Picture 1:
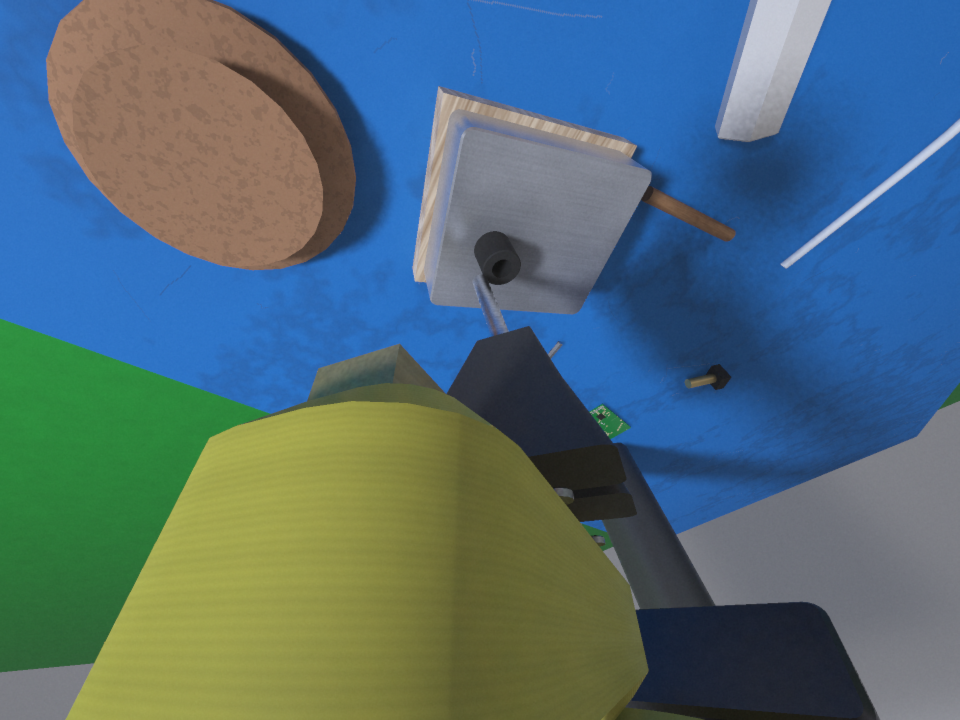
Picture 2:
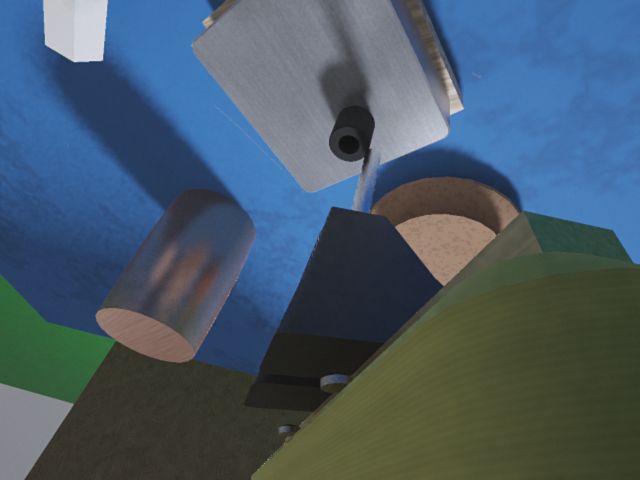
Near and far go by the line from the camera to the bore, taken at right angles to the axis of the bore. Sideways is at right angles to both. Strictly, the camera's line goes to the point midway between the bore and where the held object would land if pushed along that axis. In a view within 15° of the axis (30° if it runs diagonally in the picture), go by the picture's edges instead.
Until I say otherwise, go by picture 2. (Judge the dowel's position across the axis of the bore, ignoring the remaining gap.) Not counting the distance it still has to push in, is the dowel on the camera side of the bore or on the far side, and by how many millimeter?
On the far side, 1 mm.
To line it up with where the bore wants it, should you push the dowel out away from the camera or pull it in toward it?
Pull in
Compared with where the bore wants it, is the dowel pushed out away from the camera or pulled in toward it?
Pushed out
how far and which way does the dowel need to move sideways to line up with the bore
9 mm left
